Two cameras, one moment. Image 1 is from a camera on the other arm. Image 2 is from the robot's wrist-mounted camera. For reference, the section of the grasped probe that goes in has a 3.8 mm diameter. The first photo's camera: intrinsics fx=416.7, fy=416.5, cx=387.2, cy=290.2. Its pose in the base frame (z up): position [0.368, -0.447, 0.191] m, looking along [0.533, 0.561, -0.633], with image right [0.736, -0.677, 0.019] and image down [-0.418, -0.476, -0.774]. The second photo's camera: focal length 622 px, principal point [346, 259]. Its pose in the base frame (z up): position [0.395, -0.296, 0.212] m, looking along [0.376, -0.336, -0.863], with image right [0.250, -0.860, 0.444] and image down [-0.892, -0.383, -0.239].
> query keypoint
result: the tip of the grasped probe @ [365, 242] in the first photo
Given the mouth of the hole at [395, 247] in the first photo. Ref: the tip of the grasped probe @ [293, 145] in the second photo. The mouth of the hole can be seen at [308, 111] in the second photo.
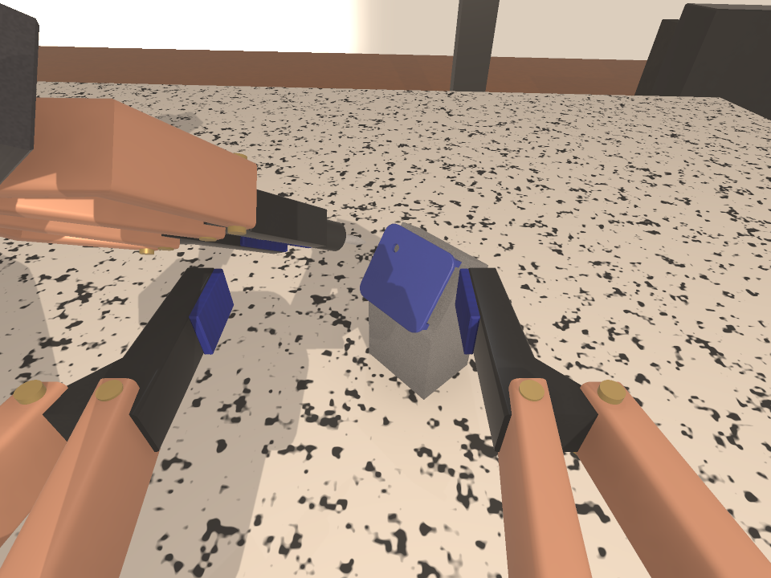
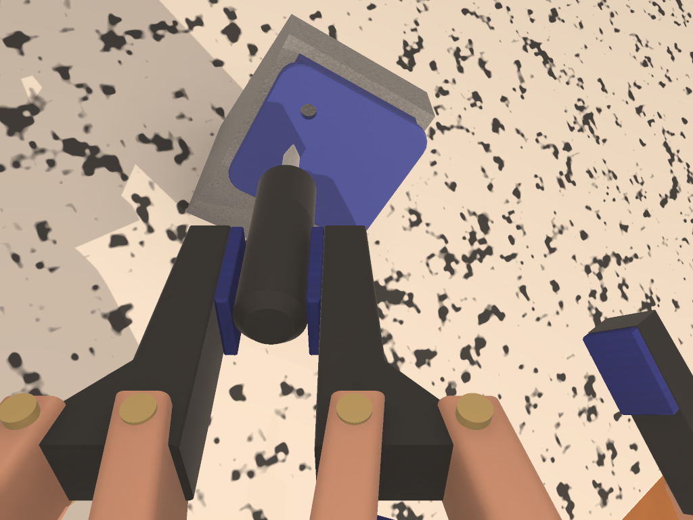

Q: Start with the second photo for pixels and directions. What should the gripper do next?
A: Tilt the grasped probe's tail end 2 degrees nearer to the camera, pivoting on its leading end. Move the grasped probe 3.3 mm to the right. Then push it straight in.
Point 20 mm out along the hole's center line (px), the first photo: [368, 240]
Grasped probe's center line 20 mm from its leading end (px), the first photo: [333, 236]
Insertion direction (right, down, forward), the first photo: [0.60, 0.08, 0.79]
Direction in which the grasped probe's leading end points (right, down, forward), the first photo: [0.63, 0.04, 0.77]
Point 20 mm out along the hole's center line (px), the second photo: [307, 148]
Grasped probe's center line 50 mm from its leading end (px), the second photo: [273, 290]
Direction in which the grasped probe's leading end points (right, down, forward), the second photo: [0.00, -0.64, 0.77]
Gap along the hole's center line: 18.1 mm
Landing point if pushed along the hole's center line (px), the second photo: [295, 112]
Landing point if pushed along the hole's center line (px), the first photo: [389, 248]

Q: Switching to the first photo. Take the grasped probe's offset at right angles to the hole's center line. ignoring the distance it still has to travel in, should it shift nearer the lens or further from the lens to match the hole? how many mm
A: nearer the lens, 3.2 mm

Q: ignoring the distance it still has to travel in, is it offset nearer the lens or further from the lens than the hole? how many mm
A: further from the lens, 3.2 mm
